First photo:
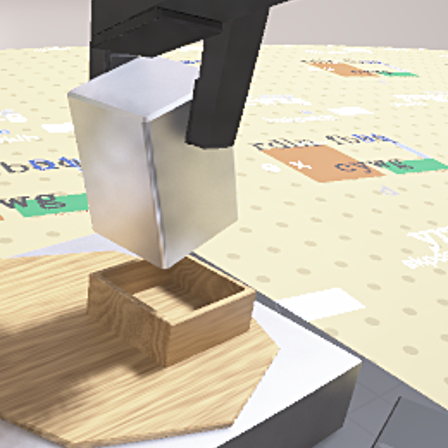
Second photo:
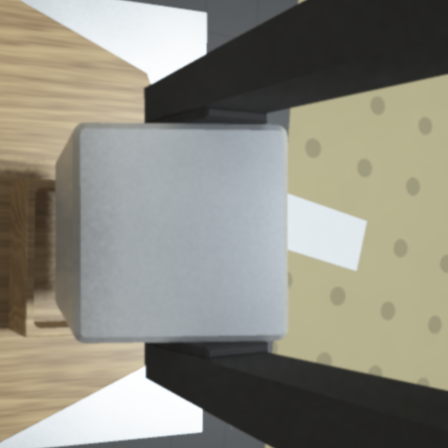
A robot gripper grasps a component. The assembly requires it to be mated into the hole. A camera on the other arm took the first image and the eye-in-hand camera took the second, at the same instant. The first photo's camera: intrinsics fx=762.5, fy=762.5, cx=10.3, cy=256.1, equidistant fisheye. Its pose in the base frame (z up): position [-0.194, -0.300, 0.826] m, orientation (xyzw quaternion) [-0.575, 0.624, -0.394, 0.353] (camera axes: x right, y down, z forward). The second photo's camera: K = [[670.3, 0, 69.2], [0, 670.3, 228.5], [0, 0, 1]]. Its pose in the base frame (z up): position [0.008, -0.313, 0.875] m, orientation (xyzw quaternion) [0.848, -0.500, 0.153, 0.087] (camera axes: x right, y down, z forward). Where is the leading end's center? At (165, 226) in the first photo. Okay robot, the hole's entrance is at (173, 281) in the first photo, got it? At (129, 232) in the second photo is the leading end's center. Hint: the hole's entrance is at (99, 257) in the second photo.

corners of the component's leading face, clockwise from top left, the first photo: (95, 232), (165, 189), (236, 221), (165, 270)
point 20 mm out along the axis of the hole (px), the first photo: (179, 230)
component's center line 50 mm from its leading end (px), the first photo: (148, 98)
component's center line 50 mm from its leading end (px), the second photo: (175, 232)
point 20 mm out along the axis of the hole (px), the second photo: (130, 260)
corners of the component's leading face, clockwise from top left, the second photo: (59, 162), (198, 163), (198, 302), (59, 303)
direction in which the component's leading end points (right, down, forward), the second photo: [-0.08, 0.01, 1.00]
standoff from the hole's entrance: 19 mm
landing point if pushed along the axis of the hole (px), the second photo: (100, 232)
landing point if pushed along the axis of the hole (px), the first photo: (160, 273)

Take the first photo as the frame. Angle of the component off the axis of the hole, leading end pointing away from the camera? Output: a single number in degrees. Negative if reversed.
+12

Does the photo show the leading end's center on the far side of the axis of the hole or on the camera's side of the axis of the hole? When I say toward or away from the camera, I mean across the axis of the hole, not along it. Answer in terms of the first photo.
far side

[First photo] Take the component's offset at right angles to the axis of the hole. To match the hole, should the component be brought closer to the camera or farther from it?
Closer

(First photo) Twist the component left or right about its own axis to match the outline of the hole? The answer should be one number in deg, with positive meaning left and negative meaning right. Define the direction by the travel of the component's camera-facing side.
+1

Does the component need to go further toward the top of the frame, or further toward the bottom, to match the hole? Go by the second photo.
Further toward the bottom

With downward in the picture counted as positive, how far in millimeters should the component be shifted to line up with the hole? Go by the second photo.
+7 mm

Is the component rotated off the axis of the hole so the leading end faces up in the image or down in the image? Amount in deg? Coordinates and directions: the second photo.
up, 1°
